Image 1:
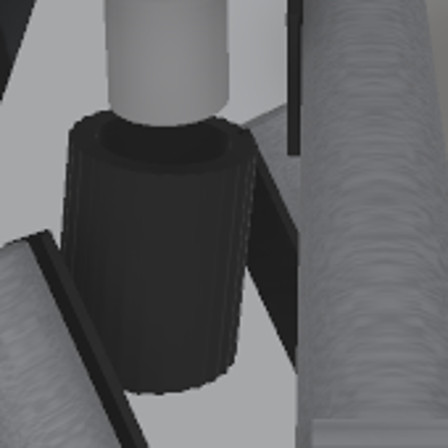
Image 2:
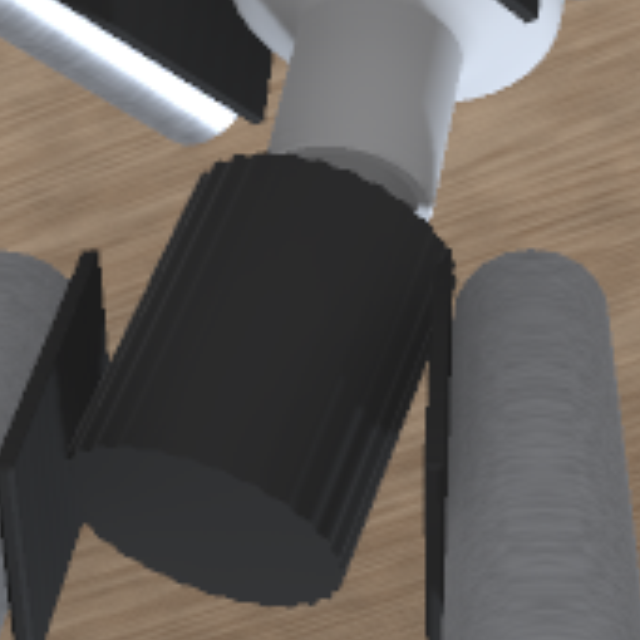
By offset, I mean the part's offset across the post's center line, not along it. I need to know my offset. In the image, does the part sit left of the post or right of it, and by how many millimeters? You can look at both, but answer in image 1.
Left of it, 1 mm
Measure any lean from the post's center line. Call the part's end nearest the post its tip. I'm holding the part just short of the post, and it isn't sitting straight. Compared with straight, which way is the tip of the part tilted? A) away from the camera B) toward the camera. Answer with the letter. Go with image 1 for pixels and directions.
A
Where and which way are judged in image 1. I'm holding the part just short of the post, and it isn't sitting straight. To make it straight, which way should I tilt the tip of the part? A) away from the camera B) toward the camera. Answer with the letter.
B
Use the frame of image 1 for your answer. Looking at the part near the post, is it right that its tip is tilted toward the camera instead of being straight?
No
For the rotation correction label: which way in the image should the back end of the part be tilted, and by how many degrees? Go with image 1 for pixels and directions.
Right, 7°
